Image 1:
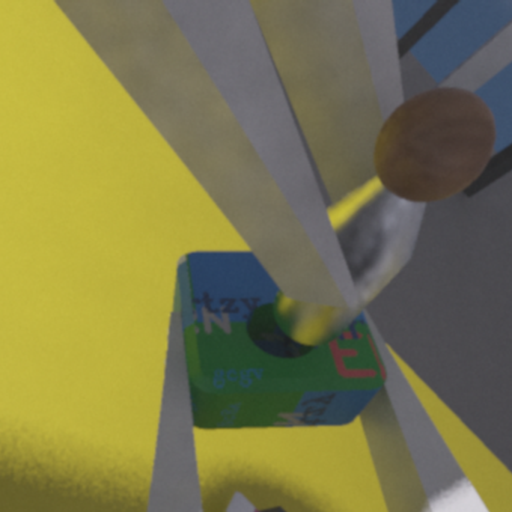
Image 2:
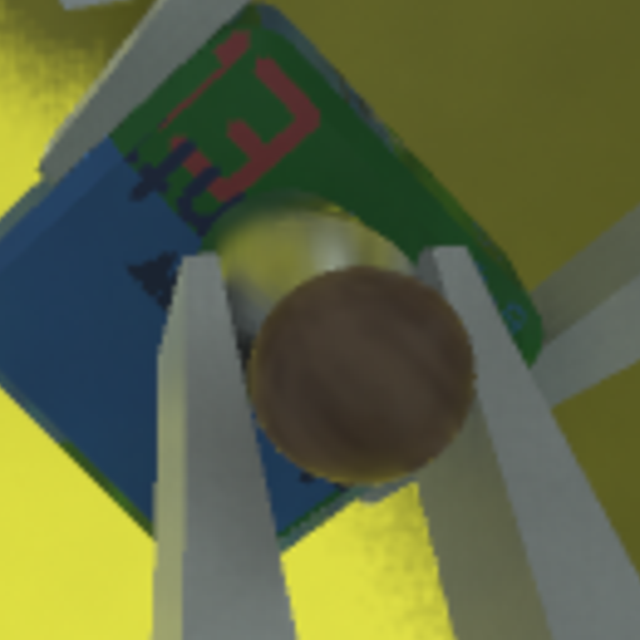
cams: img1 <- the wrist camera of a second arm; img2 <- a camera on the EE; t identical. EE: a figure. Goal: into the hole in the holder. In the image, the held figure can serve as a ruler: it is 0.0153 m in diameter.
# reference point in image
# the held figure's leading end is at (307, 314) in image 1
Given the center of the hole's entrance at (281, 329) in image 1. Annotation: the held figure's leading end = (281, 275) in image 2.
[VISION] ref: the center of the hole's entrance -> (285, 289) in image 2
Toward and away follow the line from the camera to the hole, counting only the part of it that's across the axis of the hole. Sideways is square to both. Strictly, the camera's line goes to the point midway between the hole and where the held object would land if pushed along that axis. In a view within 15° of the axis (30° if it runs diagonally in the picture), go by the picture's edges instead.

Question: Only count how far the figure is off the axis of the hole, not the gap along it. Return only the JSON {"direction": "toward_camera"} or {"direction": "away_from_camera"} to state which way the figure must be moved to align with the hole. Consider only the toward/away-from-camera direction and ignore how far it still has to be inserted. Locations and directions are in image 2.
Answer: {"direction": "away_from_camera"}

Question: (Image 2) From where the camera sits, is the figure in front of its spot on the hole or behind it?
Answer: in front

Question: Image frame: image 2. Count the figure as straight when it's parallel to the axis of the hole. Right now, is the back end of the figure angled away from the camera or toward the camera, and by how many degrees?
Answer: Toward the camera, 8 degrees

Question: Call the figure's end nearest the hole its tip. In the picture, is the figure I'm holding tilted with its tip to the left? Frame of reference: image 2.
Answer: Yes

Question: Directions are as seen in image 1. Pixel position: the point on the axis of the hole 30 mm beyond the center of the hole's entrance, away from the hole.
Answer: (326, 220)

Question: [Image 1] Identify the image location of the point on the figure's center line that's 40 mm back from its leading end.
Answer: (422, 159)

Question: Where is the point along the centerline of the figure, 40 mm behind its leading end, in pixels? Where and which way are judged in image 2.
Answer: (354, 369)

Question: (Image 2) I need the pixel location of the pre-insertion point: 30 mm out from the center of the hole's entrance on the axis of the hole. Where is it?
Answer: (294, 408)

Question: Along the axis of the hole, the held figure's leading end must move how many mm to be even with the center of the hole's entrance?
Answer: 7.5 mm

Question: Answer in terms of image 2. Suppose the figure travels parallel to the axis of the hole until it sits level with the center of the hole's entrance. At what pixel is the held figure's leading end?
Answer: (279, 252)

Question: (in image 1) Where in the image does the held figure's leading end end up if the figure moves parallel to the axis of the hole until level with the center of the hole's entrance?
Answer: (297, 336)
